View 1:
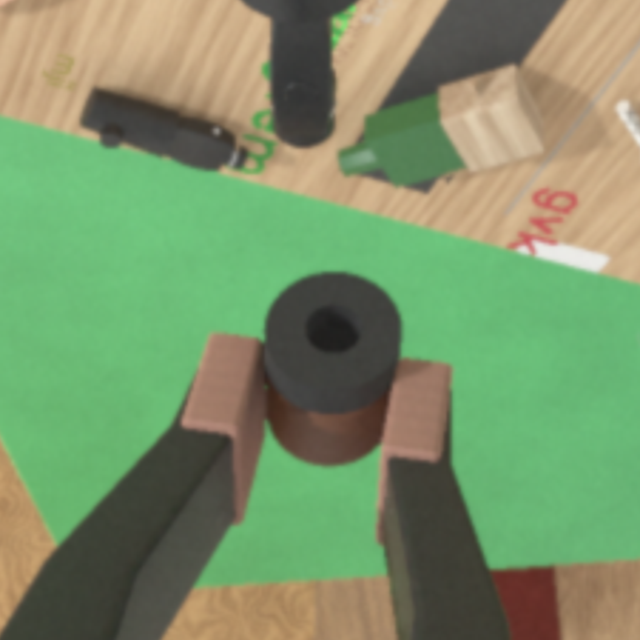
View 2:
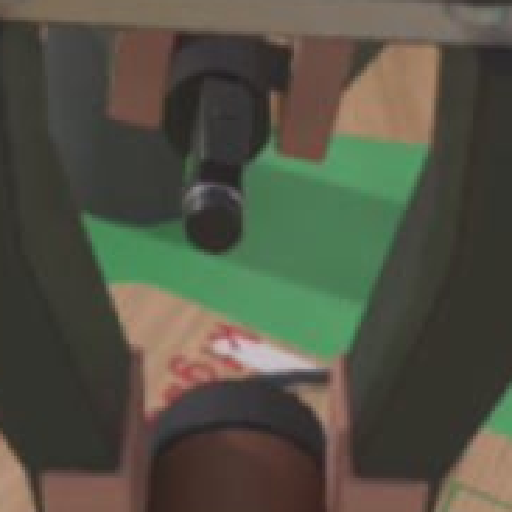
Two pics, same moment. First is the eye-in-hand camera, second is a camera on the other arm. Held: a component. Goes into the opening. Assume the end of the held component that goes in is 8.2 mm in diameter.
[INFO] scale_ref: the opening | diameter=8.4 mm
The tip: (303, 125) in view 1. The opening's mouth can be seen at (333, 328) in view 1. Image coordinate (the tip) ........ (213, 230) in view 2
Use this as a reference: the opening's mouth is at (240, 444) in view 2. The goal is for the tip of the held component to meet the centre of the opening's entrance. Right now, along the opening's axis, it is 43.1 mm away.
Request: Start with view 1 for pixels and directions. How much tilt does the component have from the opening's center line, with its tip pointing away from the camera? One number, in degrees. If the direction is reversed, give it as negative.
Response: -0.7
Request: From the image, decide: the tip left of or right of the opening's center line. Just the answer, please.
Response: left
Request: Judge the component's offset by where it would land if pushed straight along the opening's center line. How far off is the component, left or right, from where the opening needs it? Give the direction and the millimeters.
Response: 5 mm left
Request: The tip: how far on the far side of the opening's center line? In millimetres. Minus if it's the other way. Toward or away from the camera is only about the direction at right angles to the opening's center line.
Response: +3
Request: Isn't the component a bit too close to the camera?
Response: No
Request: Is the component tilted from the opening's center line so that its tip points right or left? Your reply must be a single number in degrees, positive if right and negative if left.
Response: +1.1
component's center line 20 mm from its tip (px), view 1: (301, 12)
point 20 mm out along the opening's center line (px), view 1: (336, 249)
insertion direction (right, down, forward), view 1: [-0.09, 0.68, 0.73]
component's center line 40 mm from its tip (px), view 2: (219, 73)
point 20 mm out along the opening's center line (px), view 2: (245, 333)
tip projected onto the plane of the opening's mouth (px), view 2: (197, 453)
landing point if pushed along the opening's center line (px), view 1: (302, 313)
